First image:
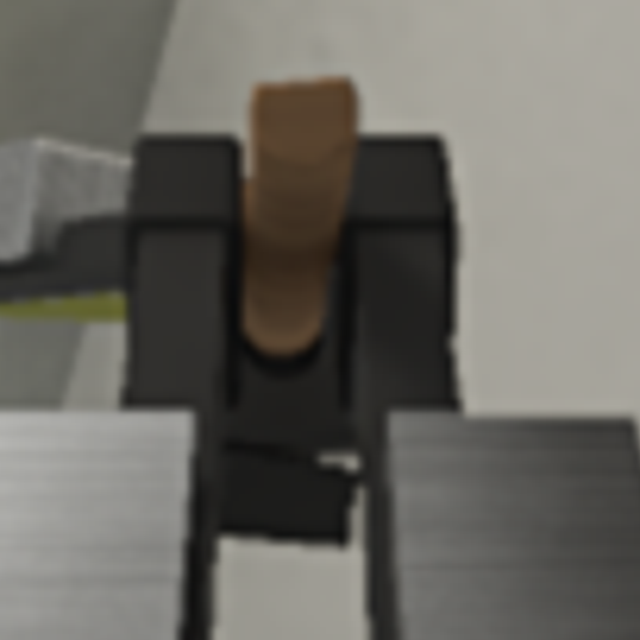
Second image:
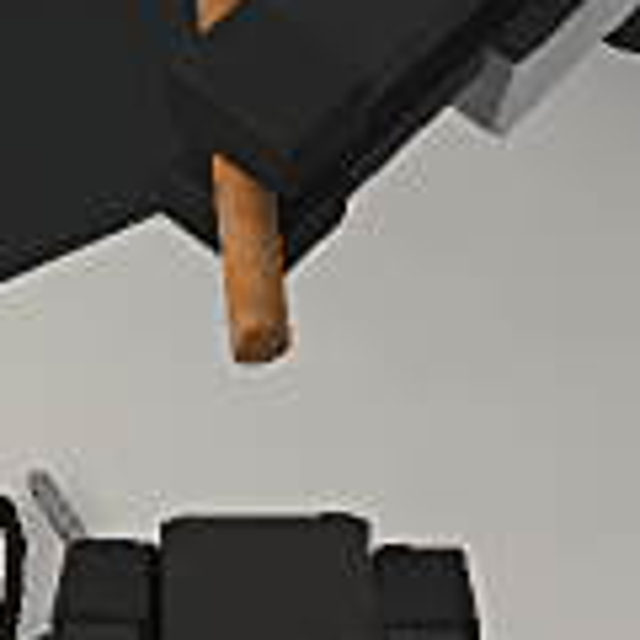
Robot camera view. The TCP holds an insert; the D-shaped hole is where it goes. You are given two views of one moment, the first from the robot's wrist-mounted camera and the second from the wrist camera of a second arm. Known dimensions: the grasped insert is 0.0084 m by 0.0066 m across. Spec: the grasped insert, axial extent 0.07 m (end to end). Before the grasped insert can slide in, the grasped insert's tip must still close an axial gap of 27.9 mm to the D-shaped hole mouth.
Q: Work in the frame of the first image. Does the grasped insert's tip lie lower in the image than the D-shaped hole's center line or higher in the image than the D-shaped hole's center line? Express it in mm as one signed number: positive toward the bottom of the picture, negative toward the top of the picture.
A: 2.1
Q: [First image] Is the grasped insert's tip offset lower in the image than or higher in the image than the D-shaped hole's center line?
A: Lower
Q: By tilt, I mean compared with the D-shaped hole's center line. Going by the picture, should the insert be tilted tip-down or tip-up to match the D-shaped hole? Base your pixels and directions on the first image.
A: tip-up
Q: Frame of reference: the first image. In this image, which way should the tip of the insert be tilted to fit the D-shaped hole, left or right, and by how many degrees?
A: Right, 2 degrees
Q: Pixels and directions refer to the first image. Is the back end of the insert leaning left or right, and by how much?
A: Right, 2°
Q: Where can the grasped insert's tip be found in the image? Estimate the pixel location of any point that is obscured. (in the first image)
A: (281, 314)
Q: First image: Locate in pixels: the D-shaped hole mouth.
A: (282, 339)
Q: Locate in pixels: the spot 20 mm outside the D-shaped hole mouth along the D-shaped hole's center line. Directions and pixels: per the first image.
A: (282, 308)
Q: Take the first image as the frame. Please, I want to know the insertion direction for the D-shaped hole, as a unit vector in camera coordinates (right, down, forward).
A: [0.03, 0.27, 0.96]
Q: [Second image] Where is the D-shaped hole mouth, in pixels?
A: (249, 555)
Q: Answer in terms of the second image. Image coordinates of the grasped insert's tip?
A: (256, 347)
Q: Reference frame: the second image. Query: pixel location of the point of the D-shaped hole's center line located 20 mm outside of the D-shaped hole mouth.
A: (242, 403)
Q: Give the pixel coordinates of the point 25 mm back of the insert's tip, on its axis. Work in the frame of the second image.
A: (239, 185)
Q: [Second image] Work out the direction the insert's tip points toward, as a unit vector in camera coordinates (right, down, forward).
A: [0.08, 0.87, -0.48]
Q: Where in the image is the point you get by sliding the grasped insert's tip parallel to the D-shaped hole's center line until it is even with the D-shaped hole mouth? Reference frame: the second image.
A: (268, 555)
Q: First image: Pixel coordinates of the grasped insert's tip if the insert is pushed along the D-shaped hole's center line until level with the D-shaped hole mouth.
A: (282, 357)
